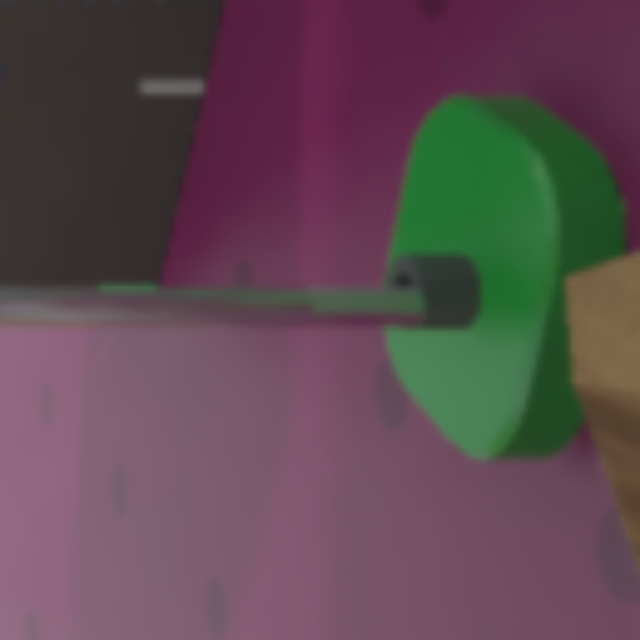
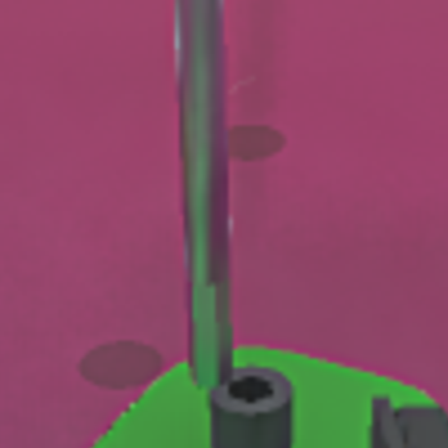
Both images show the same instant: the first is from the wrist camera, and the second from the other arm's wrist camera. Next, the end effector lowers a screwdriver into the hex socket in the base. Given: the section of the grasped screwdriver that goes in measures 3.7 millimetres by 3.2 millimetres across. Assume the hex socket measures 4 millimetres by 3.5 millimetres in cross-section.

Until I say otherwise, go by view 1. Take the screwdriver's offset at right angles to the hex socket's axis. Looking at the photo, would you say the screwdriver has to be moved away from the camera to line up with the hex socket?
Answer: Yes
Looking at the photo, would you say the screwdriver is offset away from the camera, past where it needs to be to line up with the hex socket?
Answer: No
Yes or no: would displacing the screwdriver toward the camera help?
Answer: No
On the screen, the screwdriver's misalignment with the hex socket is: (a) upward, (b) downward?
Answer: (b) downward
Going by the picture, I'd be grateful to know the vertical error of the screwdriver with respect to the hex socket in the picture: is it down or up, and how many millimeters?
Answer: Down, 1 mm
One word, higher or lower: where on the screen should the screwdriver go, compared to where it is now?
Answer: higher
